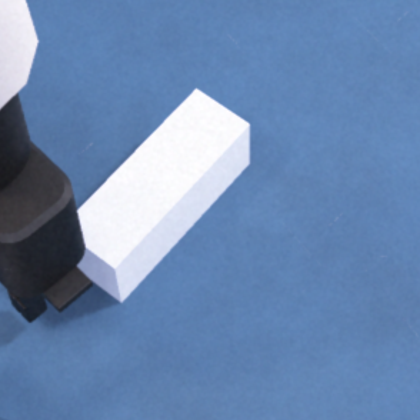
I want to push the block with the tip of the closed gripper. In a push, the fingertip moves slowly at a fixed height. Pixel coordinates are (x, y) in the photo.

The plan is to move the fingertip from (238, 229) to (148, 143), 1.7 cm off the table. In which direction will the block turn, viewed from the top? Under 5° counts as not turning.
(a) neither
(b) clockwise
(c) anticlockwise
c
